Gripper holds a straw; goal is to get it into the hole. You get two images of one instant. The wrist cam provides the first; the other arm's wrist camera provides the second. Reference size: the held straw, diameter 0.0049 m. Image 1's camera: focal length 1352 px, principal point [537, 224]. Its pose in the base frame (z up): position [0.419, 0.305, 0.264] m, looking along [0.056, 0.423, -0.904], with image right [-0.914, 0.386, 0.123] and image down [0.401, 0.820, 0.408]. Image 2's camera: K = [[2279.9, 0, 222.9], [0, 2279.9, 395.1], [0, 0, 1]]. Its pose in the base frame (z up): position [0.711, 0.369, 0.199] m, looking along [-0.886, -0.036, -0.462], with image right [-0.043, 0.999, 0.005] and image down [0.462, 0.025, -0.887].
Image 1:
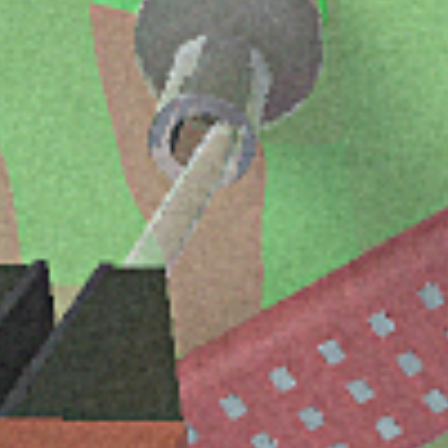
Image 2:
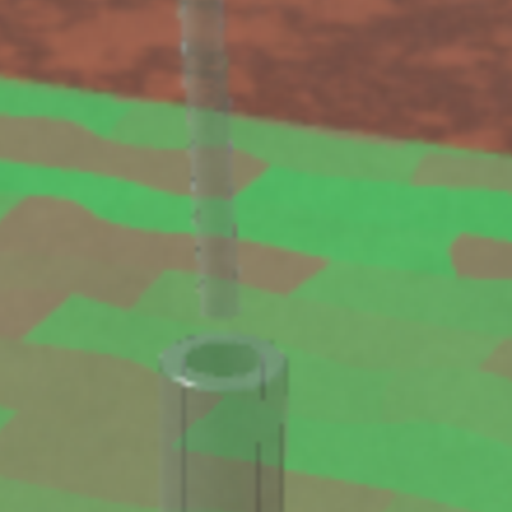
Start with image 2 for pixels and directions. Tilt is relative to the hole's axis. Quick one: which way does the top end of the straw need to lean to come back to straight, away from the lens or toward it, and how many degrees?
Away from the lens, 6°

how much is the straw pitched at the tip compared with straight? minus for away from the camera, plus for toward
-6°

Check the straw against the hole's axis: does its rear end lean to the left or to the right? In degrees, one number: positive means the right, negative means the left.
-3

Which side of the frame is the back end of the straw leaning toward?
Left

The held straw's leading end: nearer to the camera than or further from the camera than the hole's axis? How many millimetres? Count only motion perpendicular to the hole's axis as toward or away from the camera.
4.4 mm further

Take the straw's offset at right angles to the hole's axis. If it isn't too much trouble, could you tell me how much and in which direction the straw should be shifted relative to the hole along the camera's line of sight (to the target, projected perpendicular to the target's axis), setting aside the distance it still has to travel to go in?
4.4 mm toward the camera
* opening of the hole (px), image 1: [201, 143]
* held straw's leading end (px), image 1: [224, 138]
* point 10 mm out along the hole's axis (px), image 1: [194, 169]
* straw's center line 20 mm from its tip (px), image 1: [191, 193]
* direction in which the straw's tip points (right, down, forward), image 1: [0.00, -0.41, 0.91]
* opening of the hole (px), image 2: [223, 358]
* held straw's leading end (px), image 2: [220, 309]
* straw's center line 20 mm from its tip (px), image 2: [211, 160]
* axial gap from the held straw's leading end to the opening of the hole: 4.4 mm
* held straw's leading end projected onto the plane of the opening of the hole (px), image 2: [220, 342]
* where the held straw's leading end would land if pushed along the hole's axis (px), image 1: [227, 128]

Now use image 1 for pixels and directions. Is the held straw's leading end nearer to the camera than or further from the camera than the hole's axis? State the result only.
nearer

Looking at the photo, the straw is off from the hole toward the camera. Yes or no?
Yes
